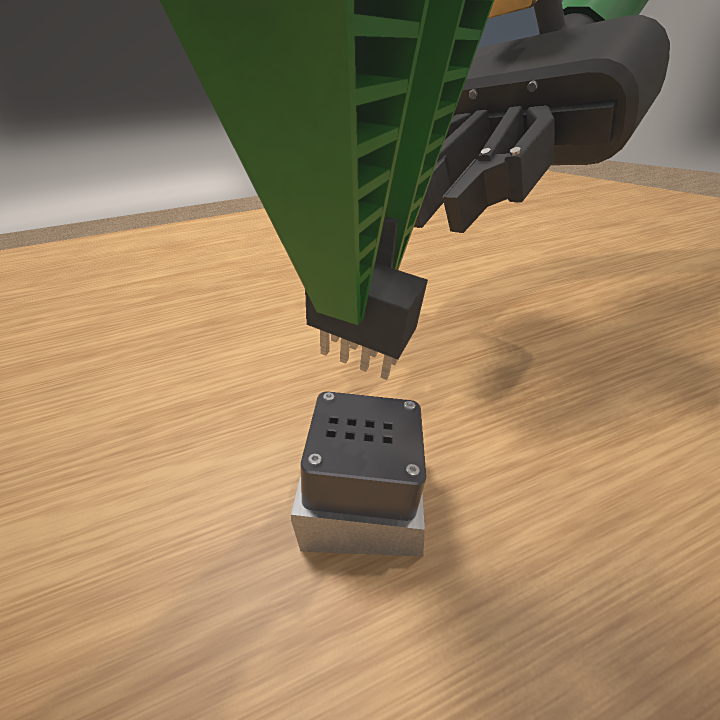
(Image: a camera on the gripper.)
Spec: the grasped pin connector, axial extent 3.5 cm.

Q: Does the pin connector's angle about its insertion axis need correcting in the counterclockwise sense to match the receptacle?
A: Yes.
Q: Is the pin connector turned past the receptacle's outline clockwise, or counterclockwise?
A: clockwise
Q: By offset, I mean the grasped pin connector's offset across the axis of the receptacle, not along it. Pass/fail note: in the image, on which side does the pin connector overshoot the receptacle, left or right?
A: Left
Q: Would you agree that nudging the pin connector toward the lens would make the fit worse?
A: Yes
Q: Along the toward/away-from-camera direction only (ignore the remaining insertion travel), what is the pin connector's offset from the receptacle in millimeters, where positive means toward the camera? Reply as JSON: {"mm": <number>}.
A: {"mm": 2}
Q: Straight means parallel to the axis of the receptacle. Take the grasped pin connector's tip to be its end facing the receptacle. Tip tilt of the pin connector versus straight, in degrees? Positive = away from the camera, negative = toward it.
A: +11°
